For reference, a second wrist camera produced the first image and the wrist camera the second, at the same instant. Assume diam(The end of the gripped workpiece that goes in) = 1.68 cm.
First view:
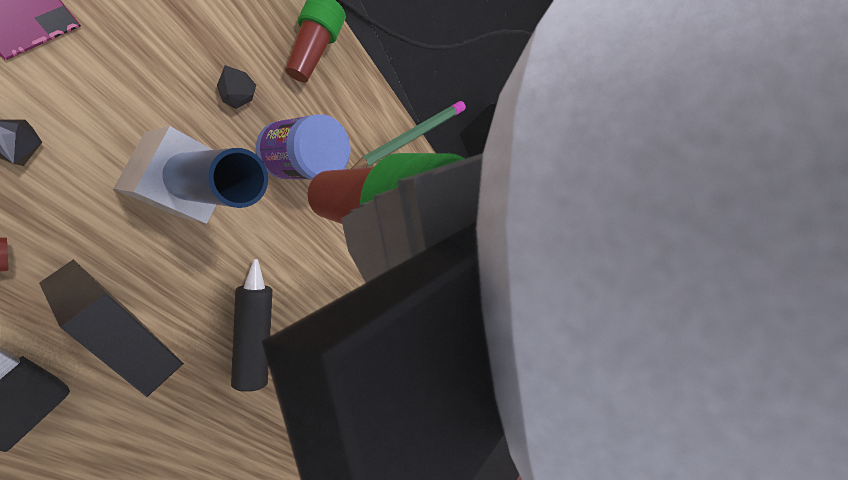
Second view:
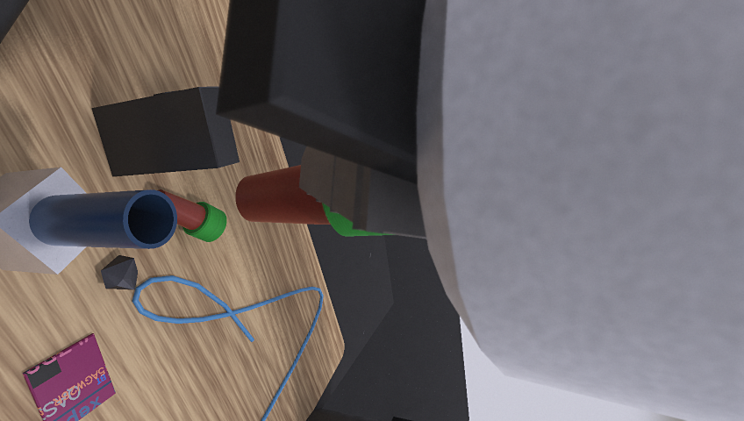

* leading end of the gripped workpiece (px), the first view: (328, 194)
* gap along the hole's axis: 48.0 mm
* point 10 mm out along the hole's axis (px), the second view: (172, 218)
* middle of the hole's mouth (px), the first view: (239, 178)
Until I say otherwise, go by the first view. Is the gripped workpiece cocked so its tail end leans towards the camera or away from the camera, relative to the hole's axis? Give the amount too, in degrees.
away, 1 deg
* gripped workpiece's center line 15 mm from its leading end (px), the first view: (360, 198)
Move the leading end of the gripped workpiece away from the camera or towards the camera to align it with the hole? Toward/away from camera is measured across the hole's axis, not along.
towards
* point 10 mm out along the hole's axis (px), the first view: (251, 178)
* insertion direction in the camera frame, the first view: [-0.69, -0.10, 0.71]
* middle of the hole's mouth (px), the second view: (152, 219)
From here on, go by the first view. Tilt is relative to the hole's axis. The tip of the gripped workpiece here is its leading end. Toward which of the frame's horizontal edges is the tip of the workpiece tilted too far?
Toward the top edge
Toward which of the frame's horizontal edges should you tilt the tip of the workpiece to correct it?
Toward the bottom edge
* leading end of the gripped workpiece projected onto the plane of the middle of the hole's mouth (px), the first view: (256, 189)
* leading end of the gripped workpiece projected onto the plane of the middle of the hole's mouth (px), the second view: (140, 203)
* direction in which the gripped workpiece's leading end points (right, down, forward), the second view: [-0.91, 0.06, 0.41]
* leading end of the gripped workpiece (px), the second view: (252, 198)
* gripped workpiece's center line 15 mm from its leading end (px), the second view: (294, 195)
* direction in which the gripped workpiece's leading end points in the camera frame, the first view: [-0.70, -0.14, 0.70]
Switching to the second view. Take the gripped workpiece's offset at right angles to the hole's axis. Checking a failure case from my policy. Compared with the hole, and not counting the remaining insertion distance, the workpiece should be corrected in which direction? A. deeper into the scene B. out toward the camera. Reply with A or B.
A
